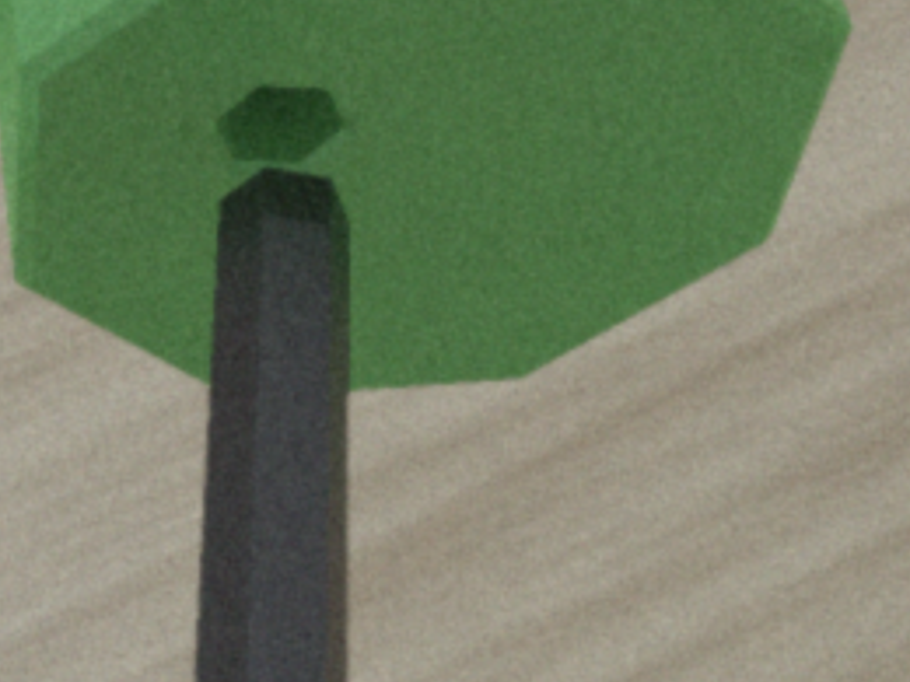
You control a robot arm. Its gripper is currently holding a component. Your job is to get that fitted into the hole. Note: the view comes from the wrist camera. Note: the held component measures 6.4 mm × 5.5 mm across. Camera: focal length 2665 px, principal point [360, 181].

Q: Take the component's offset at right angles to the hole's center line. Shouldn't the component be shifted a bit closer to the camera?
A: No
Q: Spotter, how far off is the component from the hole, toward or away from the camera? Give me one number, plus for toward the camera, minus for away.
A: +1.7 mm
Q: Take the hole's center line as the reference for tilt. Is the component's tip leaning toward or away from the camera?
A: It's leaning away from the camera.
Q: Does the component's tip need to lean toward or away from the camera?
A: It needs to lean toward the camera.
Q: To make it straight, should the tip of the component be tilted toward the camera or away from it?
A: The tip should be tilted 8° toward the camera.
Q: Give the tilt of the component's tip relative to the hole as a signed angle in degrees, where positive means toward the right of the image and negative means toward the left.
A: +9°
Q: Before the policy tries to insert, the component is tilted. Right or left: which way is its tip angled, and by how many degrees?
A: Right, 9 degrees
